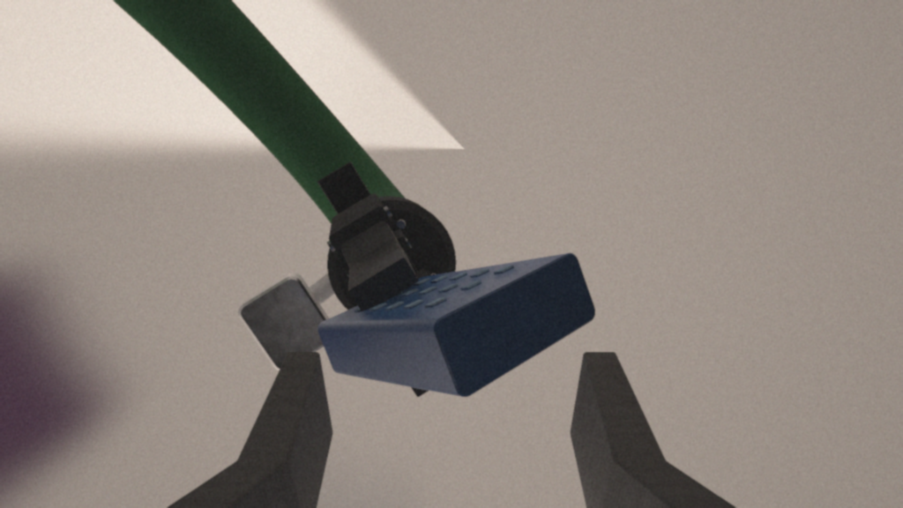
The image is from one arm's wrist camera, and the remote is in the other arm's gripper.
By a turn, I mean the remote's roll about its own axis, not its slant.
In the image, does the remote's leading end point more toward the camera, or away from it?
toward
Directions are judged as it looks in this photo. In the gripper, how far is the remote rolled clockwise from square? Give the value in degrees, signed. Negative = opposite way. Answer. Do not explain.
12
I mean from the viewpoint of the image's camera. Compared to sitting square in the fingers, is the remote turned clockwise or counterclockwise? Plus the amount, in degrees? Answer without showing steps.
12° clockwise
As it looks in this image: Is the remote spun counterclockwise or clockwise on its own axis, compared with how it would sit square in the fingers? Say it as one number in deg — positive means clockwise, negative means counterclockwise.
12
